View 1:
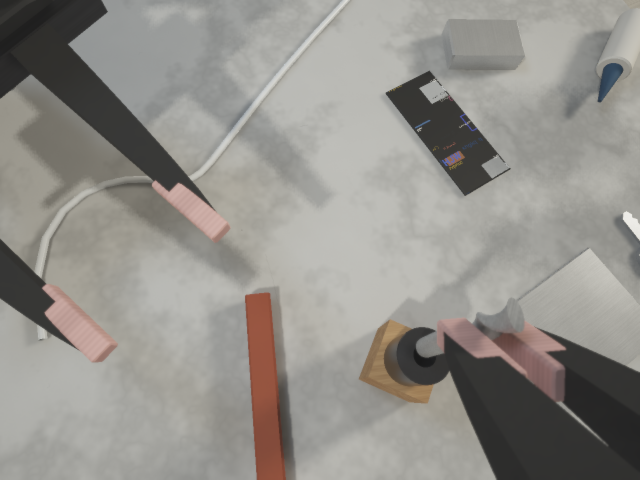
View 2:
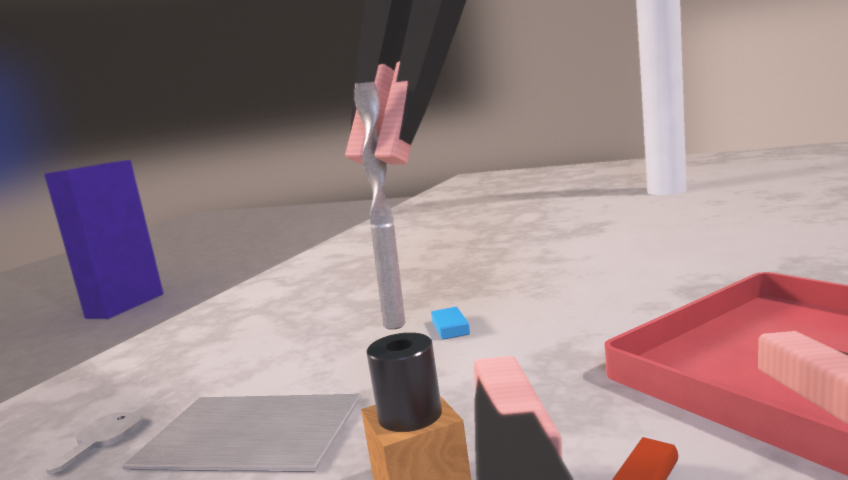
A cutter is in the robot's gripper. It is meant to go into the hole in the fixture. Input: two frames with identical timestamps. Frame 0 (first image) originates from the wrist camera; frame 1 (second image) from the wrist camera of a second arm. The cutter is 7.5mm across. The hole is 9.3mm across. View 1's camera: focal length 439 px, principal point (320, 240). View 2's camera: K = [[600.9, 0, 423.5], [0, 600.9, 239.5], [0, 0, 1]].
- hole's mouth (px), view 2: (399, 345)
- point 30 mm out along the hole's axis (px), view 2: (385, 260)
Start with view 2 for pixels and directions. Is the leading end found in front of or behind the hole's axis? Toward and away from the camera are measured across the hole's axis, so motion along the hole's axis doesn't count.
in front
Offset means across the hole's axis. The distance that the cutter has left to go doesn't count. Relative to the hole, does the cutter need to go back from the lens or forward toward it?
Back from the lens, 3 mm.
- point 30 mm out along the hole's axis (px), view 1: (450, 348)
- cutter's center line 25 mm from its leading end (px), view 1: (444, 340)
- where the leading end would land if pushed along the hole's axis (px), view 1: (419, 349)
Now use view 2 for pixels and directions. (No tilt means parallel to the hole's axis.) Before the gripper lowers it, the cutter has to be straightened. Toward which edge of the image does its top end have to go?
Left
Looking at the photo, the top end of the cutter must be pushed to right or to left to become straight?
left
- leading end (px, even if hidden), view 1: (425, 347)
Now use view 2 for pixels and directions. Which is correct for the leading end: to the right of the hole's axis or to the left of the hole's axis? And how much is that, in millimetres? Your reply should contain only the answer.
left, 1 mm
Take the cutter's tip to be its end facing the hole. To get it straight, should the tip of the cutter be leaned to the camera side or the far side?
Lean it 2° to the camera side.
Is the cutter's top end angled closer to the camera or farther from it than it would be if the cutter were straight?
It's angled closer to the camera.
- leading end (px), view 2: (394, 326)
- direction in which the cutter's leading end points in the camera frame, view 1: [-0.02, 0.32, 0.95]
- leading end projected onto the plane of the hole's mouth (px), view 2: (398, 348)
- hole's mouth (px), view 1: (424, 355)
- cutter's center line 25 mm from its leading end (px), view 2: (385, 253)
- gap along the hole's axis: 8 mm
